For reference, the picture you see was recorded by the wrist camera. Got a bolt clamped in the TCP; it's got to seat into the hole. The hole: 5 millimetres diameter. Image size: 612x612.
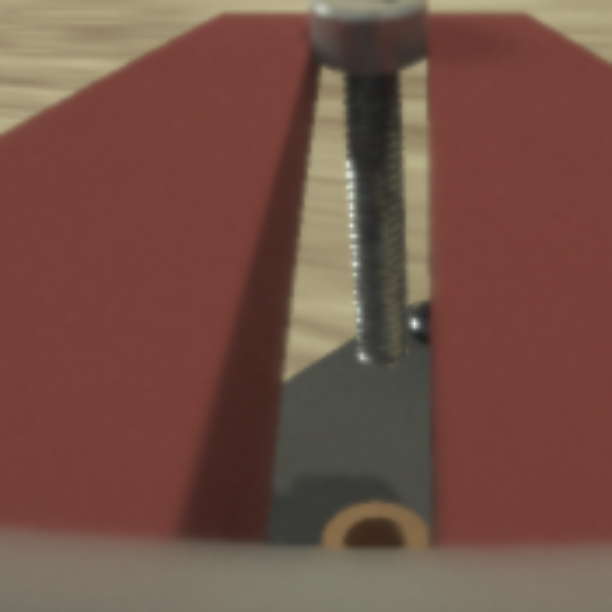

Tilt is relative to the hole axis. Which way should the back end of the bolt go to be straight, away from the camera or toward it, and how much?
Toward the camera, 3 degrees.
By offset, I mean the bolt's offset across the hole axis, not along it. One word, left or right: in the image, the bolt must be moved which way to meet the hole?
left
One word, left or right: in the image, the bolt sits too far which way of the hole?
right
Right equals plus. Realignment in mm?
-1 mm
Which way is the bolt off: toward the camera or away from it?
Away from the camera, 8 mm.
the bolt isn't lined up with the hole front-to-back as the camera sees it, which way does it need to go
forward, toward the camera
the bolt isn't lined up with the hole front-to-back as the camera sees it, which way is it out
back, away from the camera
